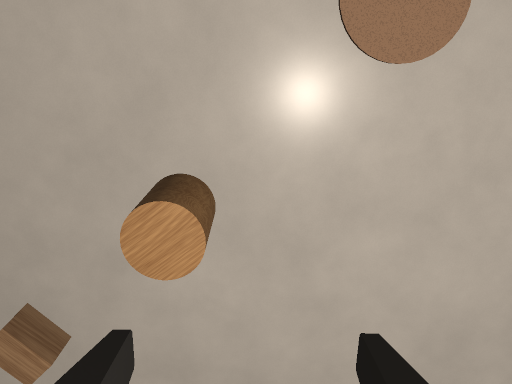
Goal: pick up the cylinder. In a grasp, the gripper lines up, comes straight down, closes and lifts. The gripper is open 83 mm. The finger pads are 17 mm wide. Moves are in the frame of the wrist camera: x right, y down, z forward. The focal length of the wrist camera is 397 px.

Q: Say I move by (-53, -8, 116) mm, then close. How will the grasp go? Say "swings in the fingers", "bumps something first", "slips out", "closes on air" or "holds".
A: slips out

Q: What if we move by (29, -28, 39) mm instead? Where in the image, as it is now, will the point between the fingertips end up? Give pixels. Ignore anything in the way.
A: (310, 256)

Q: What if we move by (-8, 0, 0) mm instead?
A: (225, 349)

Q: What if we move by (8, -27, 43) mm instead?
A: (265, 256)

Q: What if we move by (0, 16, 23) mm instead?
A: (247, 365)

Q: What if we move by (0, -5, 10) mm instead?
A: (247, 327)
